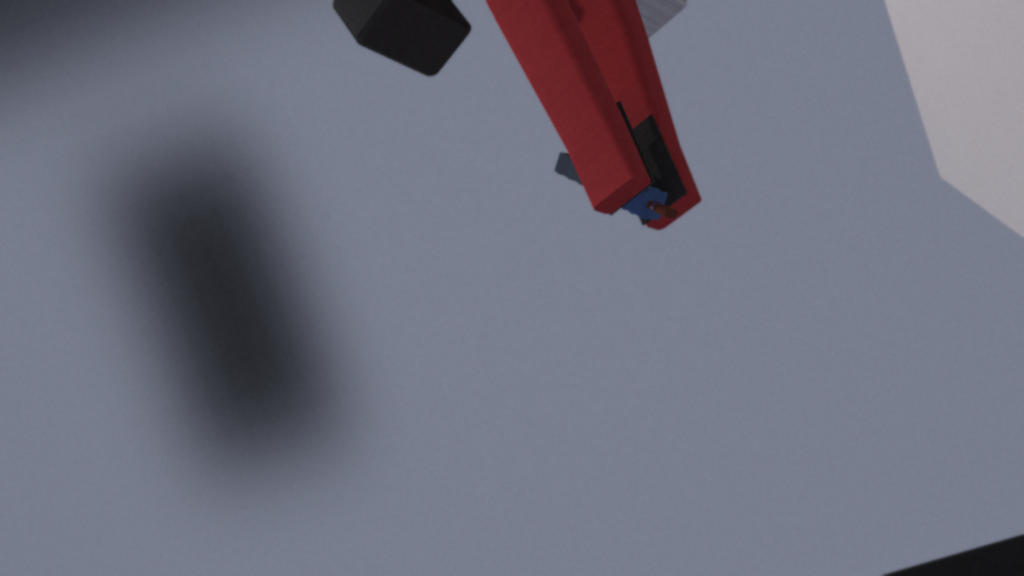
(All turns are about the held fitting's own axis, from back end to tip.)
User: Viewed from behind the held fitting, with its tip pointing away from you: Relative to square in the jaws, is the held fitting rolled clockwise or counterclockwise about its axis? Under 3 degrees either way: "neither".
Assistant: clockwise

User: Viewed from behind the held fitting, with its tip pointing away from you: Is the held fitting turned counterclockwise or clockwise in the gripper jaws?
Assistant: clockwise

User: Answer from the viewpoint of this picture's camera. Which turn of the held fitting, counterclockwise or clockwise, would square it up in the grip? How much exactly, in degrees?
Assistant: 7.8 degrees clockwise
